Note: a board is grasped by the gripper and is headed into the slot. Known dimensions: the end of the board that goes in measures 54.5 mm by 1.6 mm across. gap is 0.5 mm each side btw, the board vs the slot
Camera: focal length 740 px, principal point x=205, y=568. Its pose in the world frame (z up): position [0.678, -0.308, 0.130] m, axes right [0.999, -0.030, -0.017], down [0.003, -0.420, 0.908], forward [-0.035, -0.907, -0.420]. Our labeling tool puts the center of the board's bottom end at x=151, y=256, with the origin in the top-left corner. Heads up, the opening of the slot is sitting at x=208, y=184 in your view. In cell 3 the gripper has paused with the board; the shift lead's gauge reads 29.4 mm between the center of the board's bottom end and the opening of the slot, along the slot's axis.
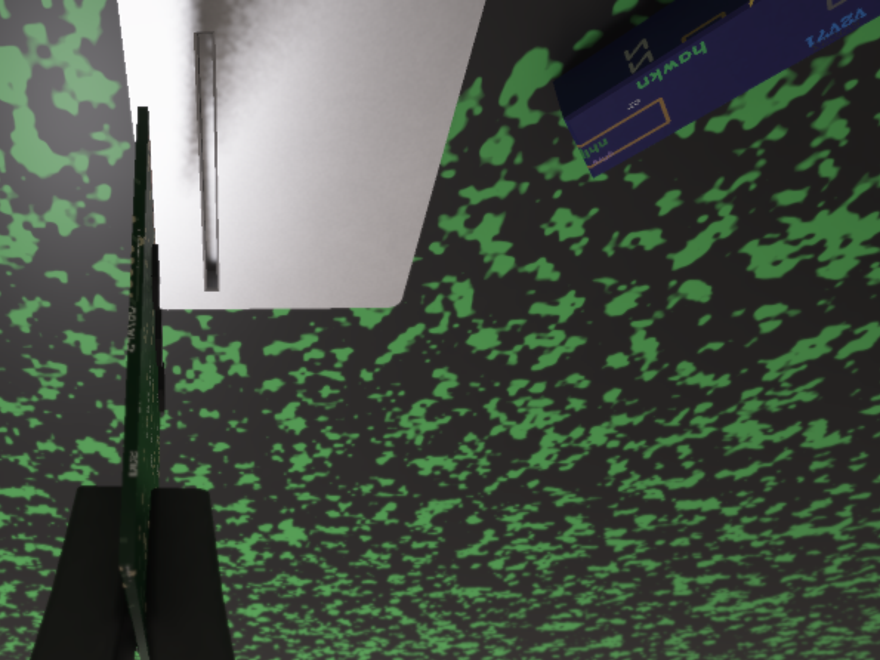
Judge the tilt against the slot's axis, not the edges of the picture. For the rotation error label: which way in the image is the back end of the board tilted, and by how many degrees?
Right, 2°
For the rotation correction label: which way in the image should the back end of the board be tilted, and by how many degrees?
Left, 2°
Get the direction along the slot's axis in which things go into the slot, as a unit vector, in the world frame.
[0.00, 0.00, -1.00]
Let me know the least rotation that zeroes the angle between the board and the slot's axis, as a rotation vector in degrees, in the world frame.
[-3, -1, 0]
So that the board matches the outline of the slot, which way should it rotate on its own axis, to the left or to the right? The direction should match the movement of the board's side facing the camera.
left
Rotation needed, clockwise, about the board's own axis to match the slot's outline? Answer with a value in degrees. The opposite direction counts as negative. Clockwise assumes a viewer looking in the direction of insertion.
-3
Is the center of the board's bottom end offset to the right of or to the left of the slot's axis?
left
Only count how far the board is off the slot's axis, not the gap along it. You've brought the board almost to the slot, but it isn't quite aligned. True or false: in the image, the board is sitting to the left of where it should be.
True
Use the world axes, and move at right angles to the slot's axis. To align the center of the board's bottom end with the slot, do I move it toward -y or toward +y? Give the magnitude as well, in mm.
-y, 9.0 mm
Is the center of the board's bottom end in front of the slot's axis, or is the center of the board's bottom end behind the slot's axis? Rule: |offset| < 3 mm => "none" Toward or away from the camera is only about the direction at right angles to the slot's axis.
in front
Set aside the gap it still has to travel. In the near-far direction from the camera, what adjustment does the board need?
Move it farther from the camera.
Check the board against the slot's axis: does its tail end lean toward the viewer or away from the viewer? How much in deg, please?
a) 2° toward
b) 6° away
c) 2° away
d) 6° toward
c
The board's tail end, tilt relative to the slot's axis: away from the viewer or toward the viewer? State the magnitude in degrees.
away, 2°
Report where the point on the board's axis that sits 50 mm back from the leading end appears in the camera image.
x=144, y=516
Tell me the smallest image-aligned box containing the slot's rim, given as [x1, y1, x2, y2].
[196, 35, 217, 289]
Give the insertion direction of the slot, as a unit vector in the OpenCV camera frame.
[0.02, -0.91, 0.42]
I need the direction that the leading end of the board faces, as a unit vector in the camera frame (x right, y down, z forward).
[-0.01, -0.93, 0.38]
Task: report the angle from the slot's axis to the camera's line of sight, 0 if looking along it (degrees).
38°
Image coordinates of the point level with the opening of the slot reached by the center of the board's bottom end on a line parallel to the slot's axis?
x=159, y=142
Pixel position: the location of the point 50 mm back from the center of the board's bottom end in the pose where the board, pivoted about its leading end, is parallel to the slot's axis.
x=135, y=509
